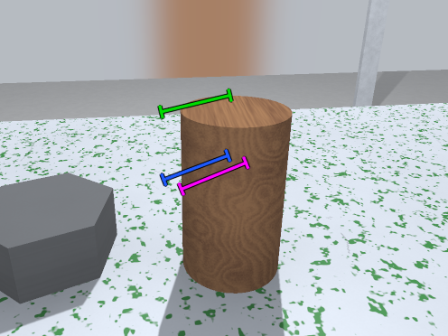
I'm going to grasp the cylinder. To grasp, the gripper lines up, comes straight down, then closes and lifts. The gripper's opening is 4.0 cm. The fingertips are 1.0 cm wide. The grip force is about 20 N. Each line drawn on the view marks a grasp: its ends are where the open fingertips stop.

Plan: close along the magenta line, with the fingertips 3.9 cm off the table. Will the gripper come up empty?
Yes
